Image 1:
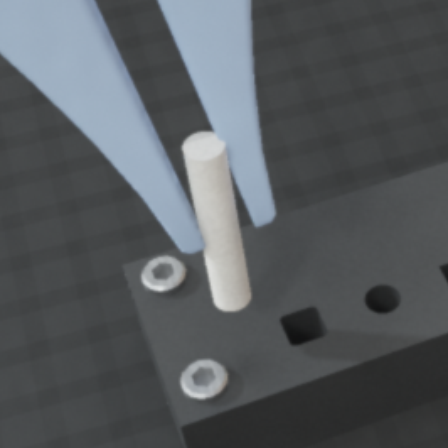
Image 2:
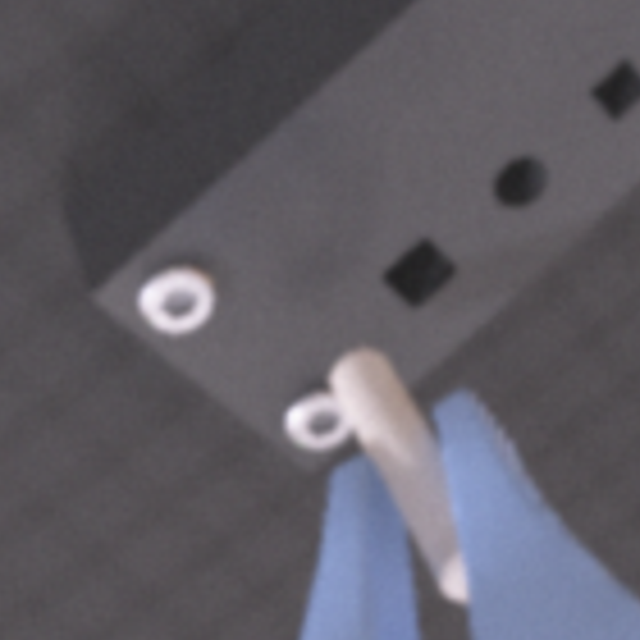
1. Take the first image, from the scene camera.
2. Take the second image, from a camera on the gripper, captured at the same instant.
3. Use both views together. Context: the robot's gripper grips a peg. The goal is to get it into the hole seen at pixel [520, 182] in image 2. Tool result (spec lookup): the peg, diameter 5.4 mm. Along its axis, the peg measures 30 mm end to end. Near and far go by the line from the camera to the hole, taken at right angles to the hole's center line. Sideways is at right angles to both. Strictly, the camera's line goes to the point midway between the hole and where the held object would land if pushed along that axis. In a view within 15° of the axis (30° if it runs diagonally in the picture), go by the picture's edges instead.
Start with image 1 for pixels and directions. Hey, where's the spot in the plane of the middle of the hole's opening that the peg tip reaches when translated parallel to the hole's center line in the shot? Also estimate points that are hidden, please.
(239, 333)

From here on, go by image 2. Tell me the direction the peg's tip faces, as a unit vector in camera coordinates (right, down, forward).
[-0.25, -0.29, 0.92]

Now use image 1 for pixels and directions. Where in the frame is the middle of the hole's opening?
(382, 299)

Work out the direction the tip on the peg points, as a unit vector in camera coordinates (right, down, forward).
[0.01, 0.66, 0.75]

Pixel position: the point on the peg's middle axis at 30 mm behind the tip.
(203, 146)

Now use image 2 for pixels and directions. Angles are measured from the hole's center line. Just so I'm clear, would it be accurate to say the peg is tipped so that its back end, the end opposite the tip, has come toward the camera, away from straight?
Yes

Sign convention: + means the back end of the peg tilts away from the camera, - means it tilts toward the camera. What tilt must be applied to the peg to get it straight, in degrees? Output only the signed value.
+3.0

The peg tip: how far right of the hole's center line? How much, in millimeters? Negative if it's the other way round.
-22.5

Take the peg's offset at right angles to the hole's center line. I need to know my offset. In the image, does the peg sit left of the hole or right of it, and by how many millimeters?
Left of it, 22.5 mm

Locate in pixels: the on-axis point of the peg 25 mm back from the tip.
(452, 535)

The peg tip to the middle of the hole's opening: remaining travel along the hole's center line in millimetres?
9.0 mm

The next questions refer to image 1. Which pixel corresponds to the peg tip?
(232, 297)

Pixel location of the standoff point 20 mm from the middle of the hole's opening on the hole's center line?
(378, 214)

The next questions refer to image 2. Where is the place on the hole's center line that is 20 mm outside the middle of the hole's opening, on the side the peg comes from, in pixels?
(611, 287)

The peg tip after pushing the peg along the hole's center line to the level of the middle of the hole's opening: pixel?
(331, 323)

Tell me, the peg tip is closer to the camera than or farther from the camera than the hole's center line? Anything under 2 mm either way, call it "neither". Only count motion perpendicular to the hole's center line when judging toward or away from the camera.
neither

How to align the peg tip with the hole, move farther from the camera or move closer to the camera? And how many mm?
closer, 0.8 mm

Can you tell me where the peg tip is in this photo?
(360, 375)
